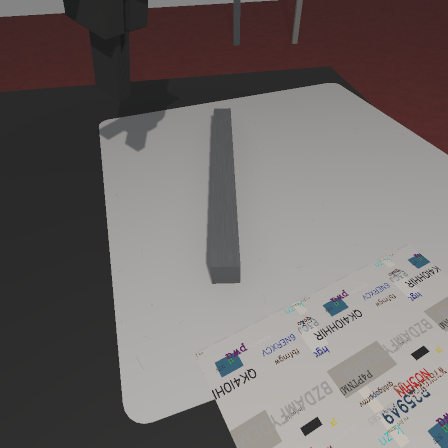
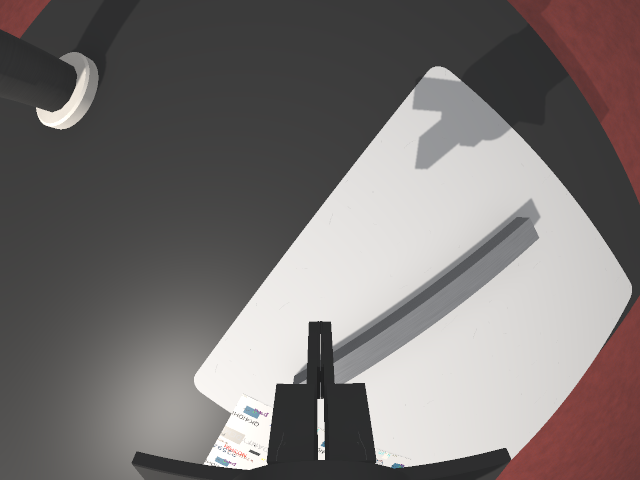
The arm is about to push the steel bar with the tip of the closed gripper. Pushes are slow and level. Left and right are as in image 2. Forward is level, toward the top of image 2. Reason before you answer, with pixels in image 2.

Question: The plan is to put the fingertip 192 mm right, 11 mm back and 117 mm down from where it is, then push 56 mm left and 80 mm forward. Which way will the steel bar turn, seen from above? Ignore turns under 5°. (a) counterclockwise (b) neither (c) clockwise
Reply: Center of mass: [422, 311]
Path: [513, 291] to [469, 207]
Looking along the push, its line passes 89 mm right of the center of mass.
Pushing on the right turns it counterclockwise.
Answer: a
